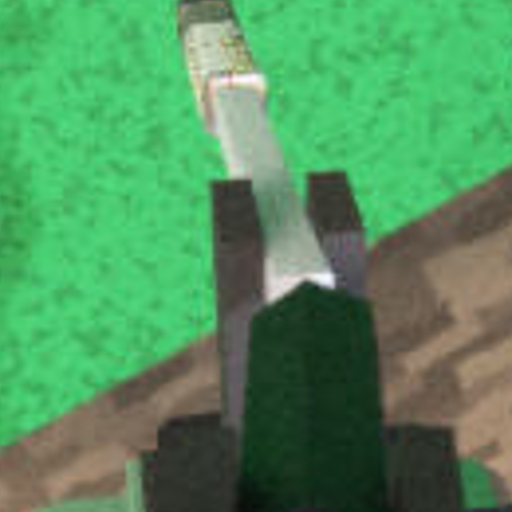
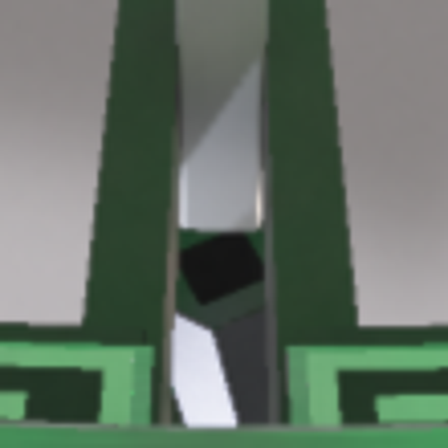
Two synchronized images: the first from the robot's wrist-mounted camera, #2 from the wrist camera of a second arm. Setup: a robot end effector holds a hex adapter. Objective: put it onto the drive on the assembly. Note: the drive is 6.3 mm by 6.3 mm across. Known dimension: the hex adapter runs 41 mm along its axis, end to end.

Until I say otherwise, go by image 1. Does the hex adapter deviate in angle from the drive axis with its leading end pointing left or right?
Right
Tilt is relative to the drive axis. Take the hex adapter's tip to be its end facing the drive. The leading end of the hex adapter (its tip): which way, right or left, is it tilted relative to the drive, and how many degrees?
Right, 8.4°
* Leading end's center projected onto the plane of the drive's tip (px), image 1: (303, 303)
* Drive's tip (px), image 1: (303, 301)
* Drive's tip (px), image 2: (221, 200)
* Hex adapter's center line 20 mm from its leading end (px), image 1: (317, 440)
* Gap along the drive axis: 8.6 mm
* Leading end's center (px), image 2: (220, 265)
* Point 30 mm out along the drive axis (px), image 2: (220, 399)
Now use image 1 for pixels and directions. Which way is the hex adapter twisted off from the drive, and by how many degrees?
Clockwise, 23.4°
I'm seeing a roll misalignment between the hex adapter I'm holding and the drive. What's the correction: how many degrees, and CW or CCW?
23.4° CCW
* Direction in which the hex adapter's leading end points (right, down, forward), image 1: [0.00, -0.41, 0.91]
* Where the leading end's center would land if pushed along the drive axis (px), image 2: (221, 201)
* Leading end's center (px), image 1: (316, 339)
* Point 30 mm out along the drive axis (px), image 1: (354, 445)
